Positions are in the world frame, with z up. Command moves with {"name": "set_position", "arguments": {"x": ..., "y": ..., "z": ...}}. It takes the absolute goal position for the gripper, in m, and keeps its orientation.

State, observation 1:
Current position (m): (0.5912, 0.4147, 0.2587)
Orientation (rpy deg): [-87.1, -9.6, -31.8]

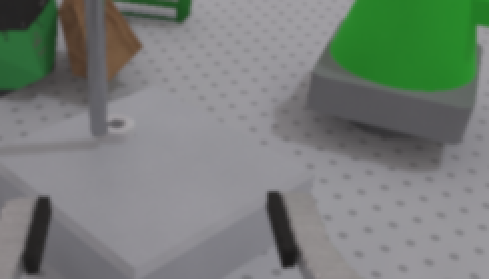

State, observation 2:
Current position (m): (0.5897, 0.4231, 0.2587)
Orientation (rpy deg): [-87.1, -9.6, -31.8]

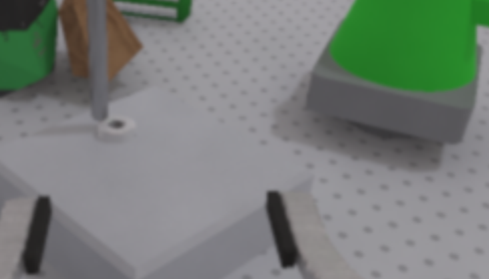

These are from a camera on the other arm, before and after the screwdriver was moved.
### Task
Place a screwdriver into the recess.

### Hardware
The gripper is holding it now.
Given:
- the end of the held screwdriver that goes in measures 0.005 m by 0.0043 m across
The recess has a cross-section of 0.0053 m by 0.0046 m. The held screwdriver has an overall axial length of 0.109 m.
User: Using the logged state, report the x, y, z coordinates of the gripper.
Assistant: (0.5897, 0.4231, 0.2587)

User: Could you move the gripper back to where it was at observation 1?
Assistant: {"name": "set_position", "arguments": {"x": 0.5912, "y": 0.4147, "z": 0.2587}}

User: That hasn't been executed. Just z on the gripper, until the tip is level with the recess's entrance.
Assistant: {"name": "set_position", "arguments": {"x": 0.5897, "y": 0.4231, "z": 0.2585}}

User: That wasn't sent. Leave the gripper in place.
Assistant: {"name": "set_position", "arguments": {"x": 0.5897, "y": 0.4231, "z": 0.2587}}
